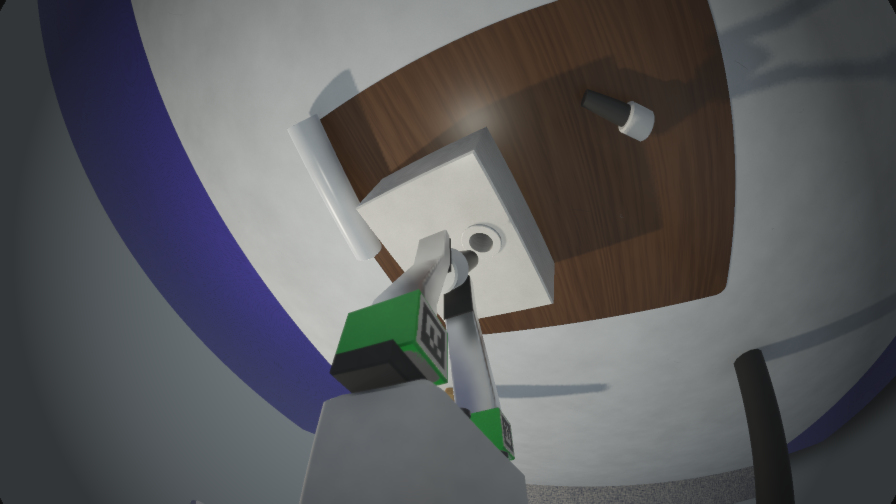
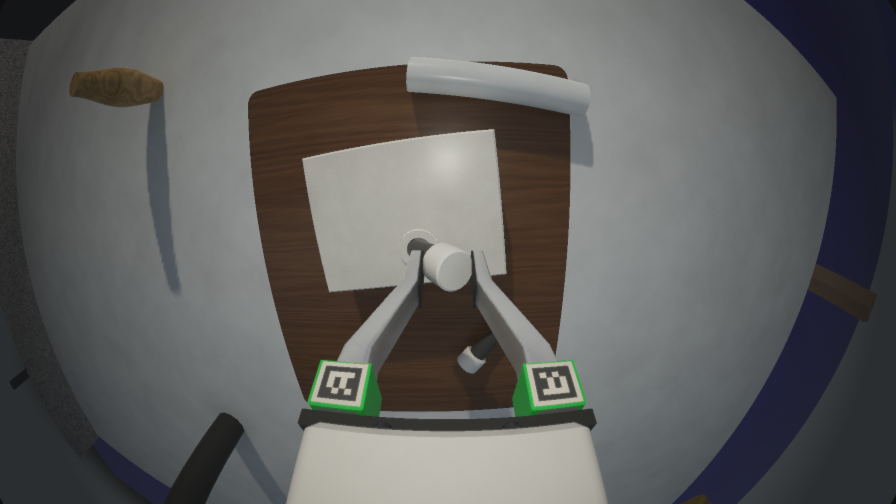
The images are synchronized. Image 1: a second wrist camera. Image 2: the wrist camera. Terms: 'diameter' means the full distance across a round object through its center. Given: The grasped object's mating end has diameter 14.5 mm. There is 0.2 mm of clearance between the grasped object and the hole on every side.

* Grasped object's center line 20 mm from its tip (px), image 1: (455, 265)
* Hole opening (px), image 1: (481, 242)
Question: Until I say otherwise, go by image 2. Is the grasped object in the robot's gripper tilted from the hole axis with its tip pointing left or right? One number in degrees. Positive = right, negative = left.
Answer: -30
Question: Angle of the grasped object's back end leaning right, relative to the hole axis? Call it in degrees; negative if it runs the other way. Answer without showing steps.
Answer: 30
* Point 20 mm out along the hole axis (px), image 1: (474, 264)
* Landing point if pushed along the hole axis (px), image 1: (474, 244)
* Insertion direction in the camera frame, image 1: [0.26, -0.63, 0.74]
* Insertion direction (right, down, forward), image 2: [0.00, -0.30, 0.96]
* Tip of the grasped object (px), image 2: (416, 249)
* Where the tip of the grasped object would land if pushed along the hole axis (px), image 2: (418, 242)
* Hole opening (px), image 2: (418, 249)
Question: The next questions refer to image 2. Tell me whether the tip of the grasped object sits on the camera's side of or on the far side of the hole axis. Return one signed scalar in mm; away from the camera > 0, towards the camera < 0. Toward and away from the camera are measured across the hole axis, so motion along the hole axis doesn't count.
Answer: -4.2
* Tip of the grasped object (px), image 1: (469, 259)
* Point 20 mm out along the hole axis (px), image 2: (415, 259)
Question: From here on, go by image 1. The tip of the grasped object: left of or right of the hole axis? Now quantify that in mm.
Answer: Left, 3.6 mm
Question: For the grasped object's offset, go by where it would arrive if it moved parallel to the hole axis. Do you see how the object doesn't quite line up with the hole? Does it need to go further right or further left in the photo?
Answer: It needs to go further right.
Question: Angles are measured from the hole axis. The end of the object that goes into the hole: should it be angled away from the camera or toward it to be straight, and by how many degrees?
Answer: Toward the camera, 27°
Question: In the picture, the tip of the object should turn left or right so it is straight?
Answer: left
